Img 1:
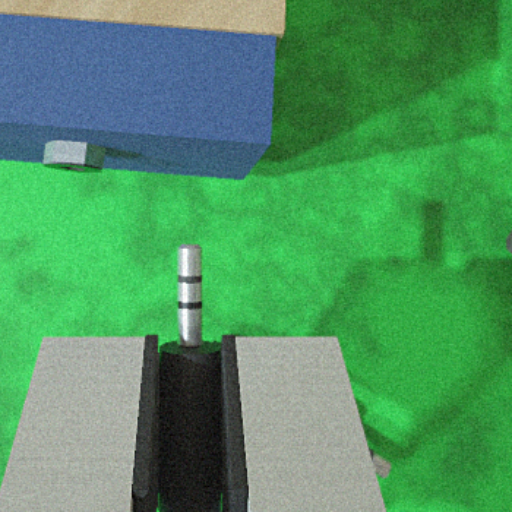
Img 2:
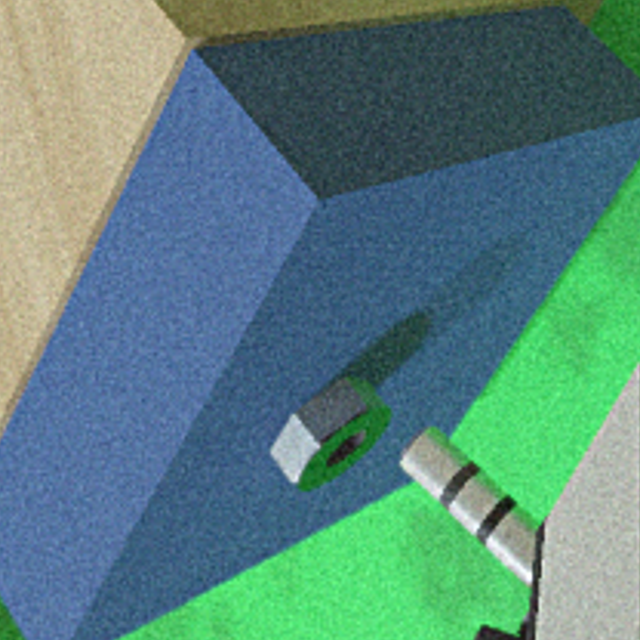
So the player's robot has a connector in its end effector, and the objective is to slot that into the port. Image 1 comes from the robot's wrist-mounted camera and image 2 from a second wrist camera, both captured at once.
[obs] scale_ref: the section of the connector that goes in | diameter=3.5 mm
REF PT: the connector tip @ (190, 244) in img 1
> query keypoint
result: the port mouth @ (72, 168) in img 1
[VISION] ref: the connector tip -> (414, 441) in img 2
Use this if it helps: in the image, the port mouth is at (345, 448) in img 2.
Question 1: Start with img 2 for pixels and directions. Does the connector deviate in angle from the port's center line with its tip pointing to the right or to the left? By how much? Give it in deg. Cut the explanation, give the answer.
Left, 8 degrees
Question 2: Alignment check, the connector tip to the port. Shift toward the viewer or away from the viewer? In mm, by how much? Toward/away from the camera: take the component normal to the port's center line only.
Away, 25 mm
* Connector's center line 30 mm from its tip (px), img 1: (190, 471)
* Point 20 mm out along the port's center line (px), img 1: (56, 291)
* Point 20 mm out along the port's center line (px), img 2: (486, 633)
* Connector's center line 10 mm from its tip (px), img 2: (517, 538)
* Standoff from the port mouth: 11 mm
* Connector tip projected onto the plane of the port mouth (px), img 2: (324, 329)
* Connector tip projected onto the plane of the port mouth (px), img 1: (196, 167)
